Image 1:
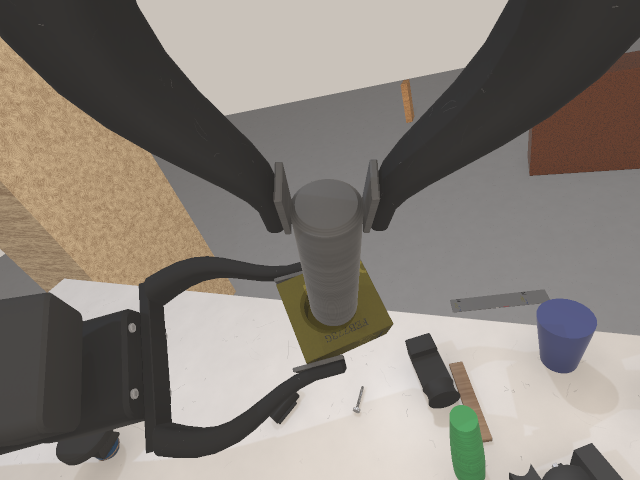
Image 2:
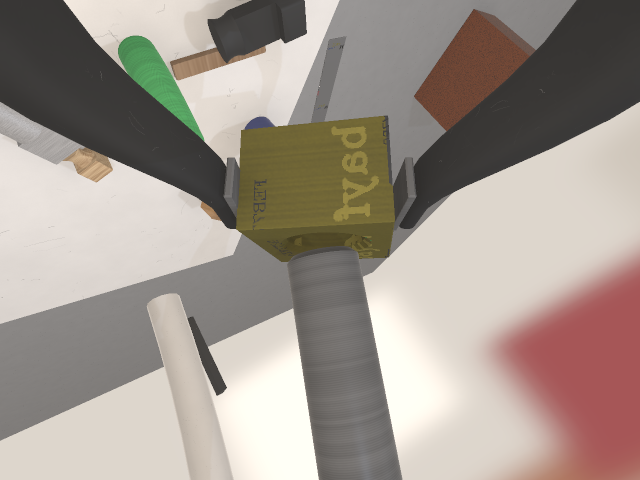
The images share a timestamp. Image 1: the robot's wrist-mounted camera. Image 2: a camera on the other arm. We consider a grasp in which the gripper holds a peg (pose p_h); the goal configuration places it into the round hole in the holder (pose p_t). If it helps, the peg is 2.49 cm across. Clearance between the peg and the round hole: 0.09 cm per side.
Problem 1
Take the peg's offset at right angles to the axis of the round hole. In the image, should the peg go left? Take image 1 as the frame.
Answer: Yes
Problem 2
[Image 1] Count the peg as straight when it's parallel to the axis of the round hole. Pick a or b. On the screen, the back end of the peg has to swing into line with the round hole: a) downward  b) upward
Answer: a
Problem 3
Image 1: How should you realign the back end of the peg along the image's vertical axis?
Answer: Tilt it down
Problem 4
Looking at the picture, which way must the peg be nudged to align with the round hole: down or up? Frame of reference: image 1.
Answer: Up
